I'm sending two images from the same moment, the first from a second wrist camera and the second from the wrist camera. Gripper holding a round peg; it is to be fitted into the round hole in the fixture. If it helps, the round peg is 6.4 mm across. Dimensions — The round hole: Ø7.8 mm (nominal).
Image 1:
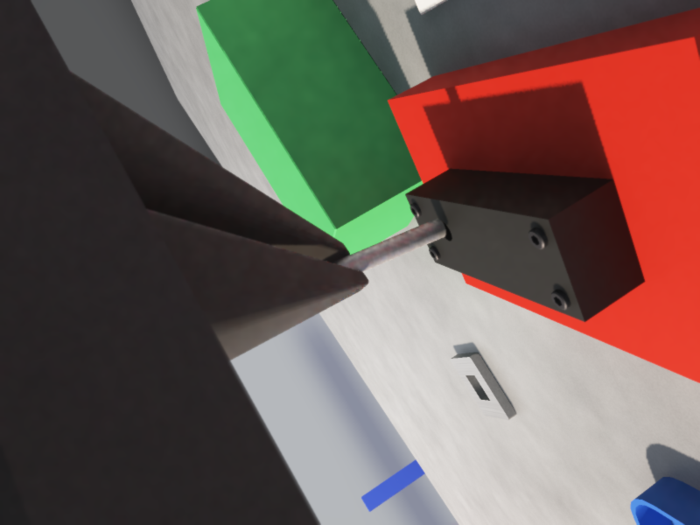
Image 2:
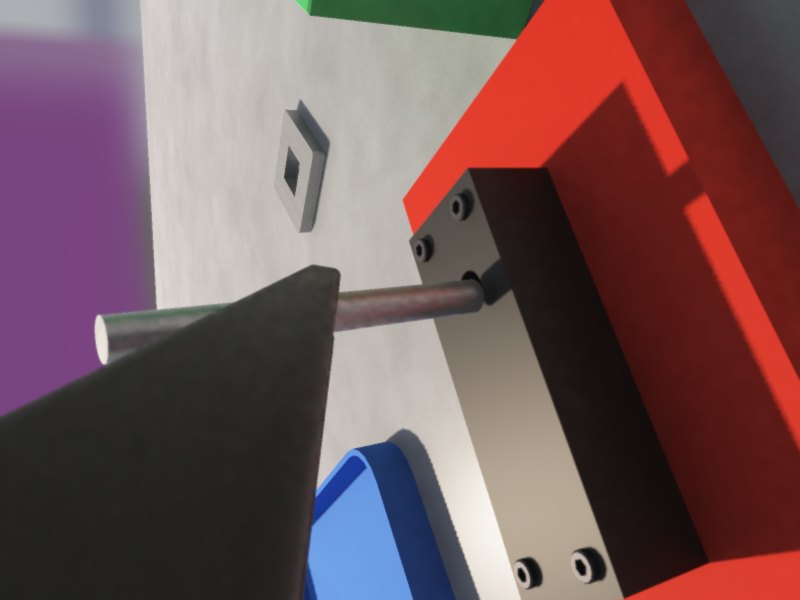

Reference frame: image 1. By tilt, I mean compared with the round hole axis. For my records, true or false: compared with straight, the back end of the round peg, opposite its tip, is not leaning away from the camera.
True
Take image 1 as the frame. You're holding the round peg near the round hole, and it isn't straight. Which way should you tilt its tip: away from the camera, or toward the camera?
toward
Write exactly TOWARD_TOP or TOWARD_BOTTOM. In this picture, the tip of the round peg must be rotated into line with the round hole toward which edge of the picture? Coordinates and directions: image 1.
TOWARD_TOP
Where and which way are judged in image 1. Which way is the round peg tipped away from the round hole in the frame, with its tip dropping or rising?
dropping
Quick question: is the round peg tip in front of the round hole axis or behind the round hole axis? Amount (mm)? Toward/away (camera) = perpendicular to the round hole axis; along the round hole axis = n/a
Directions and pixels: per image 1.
In front, 3.2 mm
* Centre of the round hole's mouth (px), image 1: (444, 230)
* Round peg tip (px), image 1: (440, 227)
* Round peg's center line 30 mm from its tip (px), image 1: (359, 262)
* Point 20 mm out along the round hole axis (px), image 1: (394, 260)
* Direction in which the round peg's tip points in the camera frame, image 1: [0.88, -0.37, 0.30]
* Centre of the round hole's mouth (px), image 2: (471, 290)
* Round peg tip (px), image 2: (472, 296)
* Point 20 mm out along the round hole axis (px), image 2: (380, 299)
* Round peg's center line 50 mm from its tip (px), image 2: (221, 325)
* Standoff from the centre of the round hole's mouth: 2.1 mm
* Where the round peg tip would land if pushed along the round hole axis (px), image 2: (481, 295)
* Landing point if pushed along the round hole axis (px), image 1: (445, 224)
